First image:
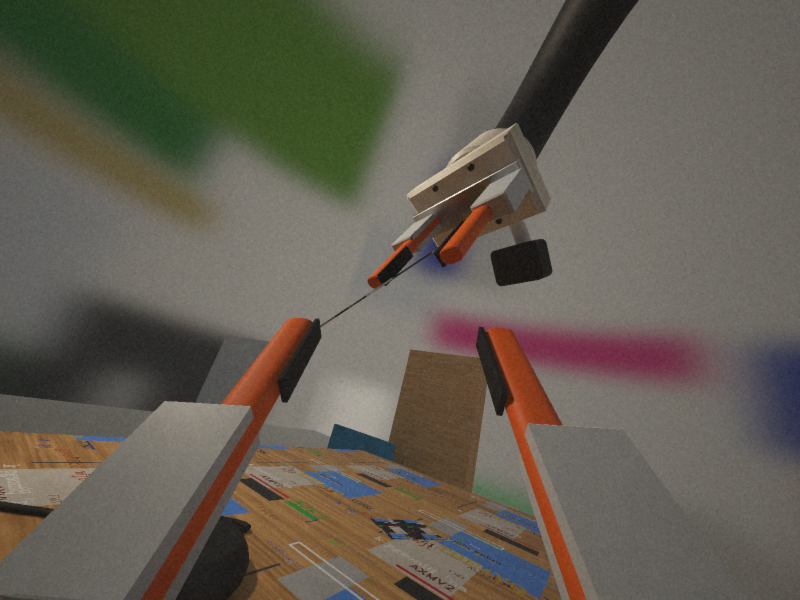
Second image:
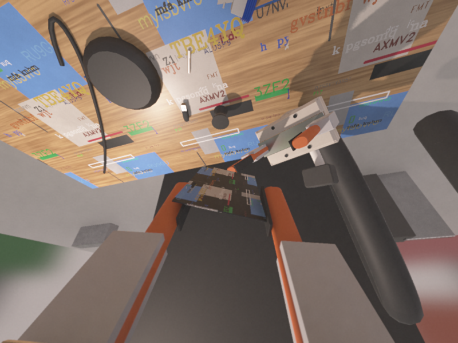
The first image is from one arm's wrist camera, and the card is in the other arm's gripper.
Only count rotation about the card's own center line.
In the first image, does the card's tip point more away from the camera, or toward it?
toward

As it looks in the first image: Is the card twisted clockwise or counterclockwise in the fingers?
counterclockwise

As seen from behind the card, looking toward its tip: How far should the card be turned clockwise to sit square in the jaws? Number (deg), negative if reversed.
-9.8

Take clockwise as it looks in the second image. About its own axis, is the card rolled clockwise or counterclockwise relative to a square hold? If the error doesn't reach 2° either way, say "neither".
clockwise
